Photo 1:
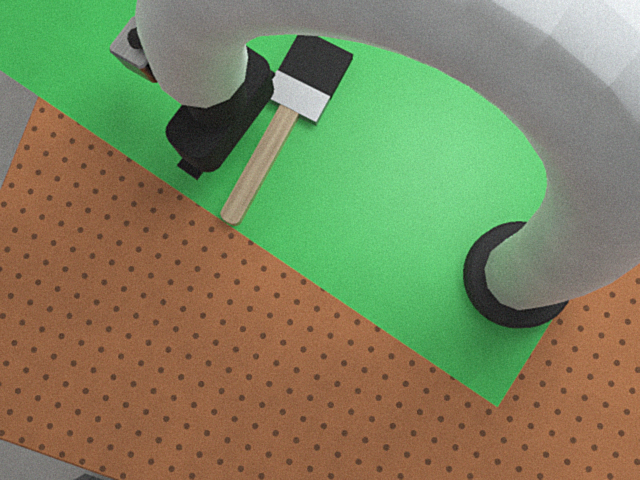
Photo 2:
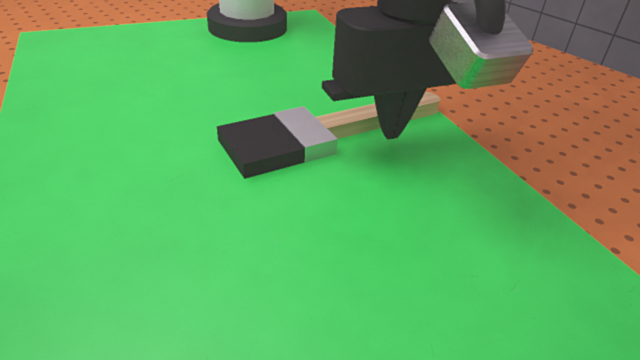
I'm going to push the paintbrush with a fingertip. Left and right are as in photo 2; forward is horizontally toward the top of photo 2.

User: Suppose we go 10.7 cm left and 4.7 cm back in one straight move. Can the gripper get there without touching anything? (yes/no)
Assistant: no
